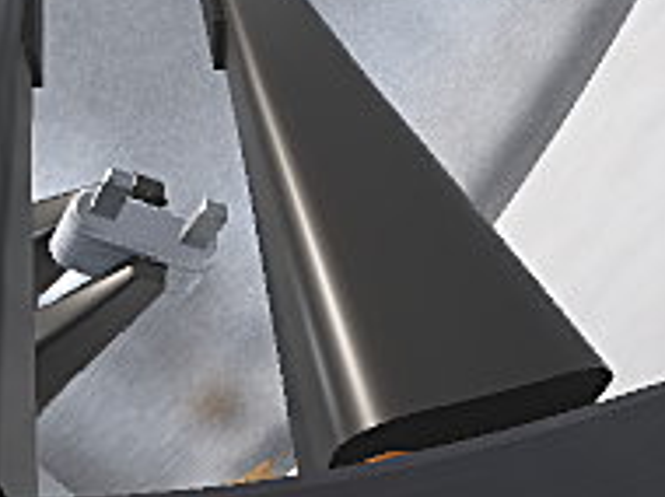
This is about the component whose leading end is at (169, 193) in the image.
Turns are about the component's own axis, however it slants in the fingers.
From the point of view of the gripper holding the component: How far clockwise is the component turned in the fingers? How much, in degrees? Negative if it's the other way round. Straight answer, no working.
-13.4
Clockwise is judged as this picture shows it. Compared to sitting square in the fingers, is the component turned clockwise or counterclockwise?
Clockwise
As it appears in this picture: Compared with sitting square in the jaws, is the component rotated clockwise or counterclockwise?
Clockwise
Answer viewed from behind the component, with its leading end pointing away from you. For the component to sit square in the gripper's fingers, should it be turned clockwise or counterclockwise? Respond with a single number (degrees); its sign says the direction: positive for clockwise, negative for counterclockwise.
13.4
